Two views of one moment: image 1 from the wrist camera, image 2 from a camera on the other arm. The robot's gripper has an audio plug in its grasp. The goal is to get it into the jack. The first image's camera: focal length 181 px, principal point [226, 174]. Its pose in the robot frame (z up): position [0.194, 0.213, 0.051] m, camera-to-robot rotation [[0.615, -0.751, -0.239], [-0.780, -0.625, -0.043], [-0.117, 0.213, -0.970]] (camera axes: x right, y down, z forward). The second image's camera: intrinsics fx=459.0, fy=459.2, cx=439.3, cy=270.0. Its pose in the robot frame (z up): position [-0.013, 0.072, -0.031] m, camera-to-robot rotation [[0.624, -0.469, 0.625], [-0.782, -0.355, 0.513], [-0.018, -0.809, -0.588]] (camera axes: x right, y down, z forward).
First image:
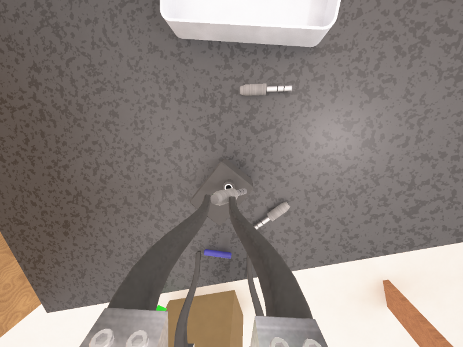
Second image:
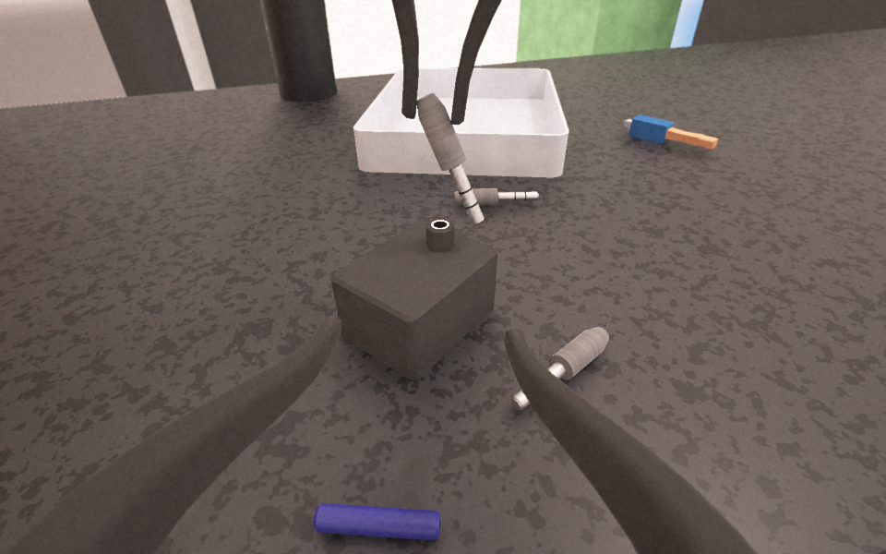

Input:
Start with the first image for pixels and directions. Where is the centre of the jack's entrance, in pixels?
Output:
[228, 187]
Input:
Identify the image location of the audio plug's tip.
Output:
[244, 191]
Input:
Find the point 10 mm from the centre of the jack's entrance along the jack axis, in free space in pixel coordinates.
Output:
[227, 190]
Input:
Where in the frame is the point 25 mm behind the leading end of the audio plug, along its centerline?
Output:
[234, 193]
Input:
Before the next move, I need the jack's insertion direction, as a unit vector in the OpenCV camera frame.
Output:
[0.12, -0.21, 0.97]
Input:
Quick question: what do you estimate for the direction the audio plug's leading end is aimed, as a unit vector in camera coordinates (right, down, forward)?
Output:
[0.49, -0.03, 0.87]
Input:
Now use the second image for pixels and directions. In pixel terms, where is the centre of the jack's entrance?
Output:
[440, 224]
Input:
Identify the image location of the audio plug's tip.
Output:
[478, 222]
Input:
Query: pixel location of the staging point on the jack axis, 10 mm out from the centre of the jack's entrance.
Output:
[439, 206]
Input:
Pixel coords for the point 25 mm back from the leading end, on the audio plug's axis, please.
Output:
[458, 174]
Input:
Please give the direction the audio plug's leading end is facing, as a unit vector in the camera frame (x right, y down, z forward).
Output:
[0.40, 0.82, 0.40]
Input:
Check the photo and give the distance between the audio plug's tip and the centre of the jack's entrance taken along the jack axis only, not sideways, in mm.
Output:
2
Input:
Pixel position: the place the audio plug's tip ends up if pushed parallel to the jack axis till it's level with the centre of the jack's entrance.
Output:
[478, 226]
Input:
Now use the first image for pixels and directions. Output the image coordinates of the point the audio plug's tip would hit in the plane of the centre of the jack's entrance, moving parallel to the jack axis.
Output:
[244, 190]
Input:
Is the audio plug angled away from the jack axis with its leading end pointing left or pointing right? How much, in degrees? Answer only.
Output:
24° right
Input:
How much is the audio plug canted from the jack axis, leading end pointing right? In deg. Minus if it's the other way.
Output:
24
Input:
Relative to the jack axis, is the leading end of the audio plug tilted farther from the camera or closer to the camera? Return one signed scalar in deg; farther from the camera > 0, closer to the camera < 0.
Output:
5
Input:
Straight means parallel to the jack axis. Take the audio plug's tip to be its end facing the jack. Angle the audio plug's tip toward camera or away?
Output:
toward
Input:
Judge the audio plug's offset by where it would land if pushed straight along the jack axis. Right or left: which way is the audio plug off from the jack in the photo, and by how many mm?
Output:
Right, 18 mm
